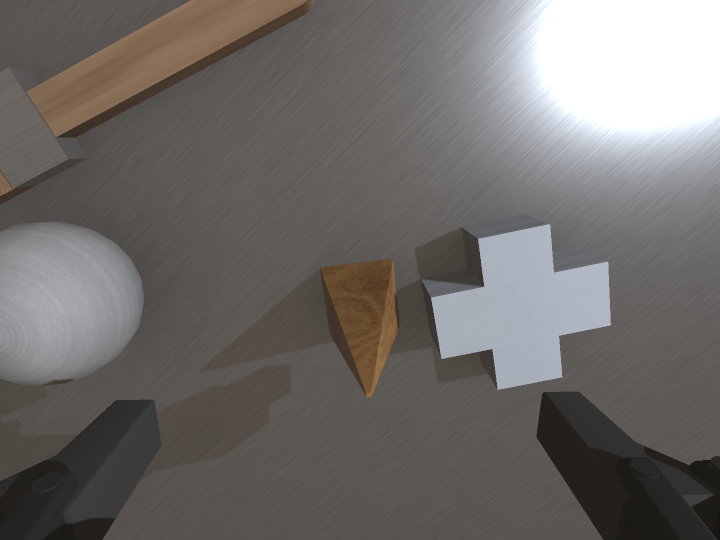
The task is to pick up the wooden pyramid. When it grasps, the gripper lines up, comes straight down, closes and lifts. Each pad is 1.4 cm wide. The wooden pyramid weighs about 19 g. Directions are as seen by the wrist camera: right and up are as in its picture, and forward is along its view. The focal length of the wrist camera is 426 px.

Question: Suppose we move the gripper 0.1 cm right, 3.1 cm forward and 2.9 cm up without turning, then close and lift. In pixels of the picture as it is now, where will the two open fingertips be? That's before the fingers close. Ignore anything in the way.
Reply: (208, 297) and (502, 293)

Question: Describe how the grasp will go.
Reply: The fingers miss it, and close on air.

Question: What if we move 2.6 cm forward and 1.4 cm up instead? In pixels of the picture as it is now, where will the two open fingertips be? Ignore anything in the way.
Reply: (198, 346) and (503, 341)
